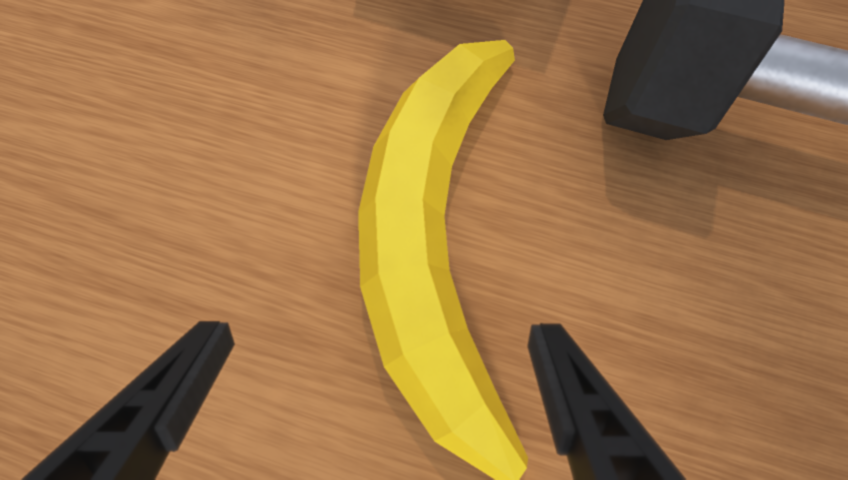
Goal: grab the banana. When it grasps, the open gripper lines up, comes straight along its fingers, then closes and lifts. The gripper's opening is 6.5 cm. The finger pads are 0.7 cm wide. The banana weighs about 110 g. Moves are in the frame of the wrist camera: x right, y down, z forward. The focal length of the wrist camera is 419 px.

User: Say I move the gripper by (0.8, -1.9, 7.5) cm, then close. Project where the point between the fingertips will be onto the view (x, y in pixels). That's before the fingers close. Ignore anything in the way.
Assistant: (419, 243)

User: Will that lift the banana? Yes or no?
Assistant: Yes
